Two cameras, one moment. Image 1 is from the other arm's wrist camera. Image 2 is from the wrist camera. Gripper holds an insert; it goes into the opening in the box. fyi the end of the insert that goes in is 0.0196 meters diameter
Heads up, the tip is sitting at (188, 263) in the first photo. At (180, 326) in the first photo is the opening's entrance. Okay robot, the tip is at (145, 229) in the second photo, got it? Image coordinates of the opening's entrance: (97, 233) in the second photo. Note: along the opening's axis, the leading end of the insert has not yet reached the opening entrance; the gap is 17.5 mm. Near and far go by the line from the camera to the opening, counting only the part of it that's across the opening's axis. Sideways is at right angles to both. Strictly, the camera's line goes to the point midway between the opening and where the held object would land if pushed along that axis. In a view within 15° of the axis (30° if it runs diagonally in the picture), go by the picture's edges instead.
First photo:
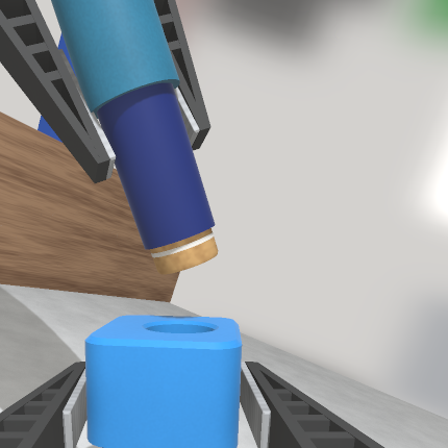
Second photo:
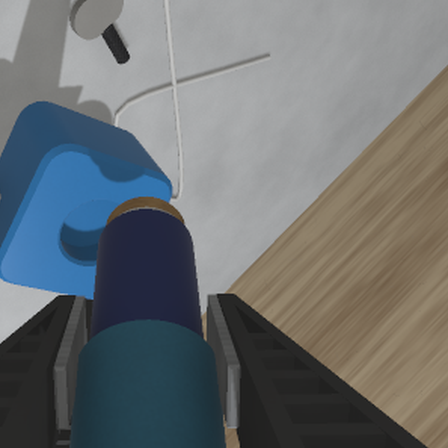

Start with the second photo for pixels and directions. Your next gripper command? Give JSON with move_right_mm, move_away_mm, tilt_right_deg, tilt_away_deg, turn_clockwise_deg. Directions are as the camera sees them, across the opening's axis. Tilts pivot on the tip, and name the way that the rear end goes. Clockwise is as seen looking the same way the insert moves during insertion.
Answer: {"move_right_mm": -11.3, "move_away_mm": 7.1, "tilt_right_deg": 18, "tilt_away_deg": 10, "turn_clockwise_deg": 0}
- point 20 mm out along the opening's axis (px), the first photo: (181, 255)
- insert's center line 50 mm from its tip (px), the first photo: (131, 92)
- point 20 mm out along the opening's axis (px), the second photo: (121, 276)
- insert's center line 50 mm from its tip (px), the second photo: (147, 381)
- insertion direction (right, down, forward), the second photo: [-0.36, -0.57, 0.74]
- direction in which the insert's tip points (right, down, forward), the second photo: [0.00, -0.59, 0.81]
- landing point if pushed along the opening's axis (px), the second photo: (121, 193)
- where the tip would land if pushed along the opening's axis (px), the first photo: (187, 319)
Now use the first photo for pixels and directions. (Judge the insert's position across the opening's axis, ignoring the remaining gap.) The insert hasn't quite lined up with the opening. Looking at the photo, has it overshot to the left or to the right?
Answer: It has overshot to the right.
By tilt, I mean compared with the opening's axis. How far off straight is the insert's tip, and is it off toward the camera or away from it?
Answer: 7.9°, away from the camera
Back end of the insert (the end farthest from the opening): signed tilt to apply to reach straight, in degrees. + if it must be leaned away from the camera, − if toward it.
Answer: 7.9°
